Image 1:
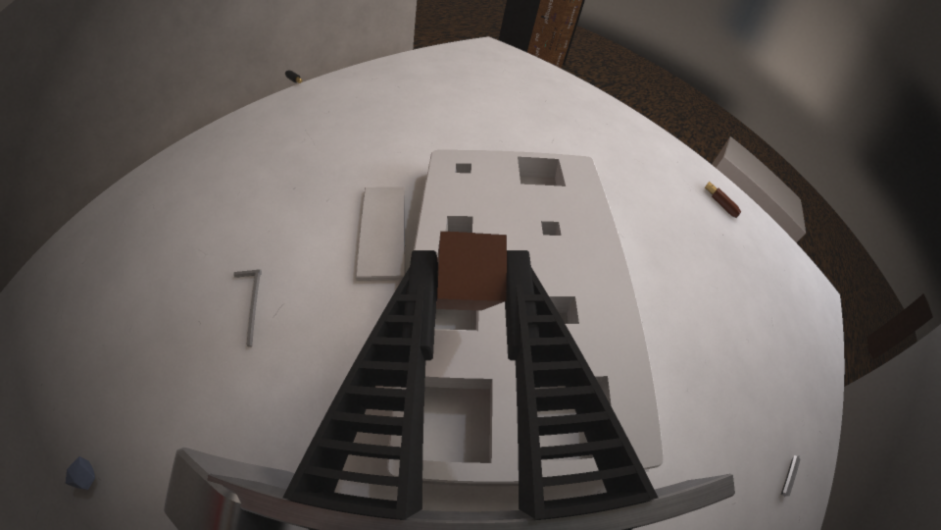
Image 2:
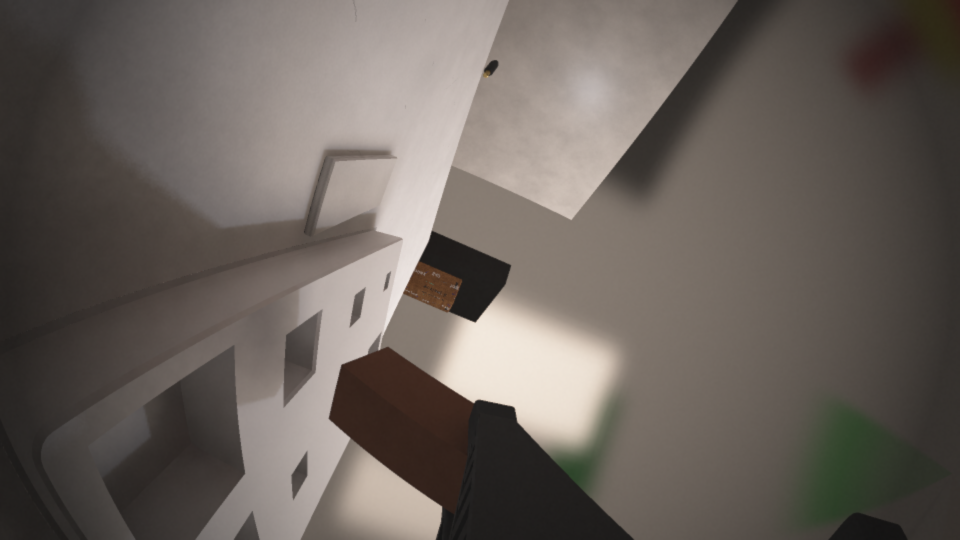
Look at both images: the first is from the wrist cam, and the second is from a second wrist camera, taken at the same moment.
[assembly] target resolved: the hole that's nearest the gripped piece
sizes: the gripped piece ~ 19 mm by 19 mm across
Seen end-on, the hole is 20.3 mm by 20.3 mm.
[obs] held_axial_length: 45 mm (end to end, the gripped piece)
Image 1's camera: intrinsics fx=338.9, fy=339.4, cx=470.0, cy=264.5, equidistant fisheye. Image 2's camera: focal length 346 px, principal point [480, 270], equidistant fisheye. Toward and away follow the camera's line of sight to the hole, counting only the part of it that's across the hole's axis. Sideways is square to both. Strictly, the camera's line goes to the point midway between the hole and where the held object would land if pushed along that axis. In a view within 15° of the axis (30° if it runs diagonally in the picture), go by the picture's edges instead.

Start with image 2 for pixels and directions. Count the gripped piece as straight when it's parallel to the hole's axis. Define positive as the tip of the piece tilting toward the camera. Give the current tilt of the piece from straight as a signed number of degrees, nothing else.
-17
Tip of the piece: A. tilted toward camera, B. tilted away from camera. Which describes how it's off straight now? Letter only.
B
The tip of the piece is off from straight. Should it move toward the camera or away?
toward
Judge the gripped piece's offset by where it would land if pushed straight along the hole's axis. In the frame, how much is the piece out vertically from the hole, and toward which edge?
1.8 mm, toward the bottom edge
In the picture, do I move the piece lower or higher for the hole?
Move it higher in the picture.
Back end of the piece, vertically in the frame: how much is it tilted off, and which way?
19°, down
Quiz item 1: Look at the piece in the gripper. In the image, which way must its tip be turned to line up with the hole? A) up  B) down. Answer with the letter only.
B
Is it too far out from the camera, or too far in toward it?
Too far out from the camera, 2.2 mm.
